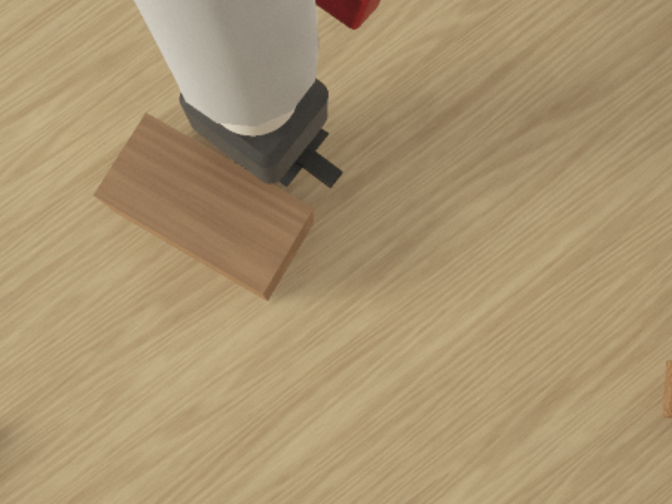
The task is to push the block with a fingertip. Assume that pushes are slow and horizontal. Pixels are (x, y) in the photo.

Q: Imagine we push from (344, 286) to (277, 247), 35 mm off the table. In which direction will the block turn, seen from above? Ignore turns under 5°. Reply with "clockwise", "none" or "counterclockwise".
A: none
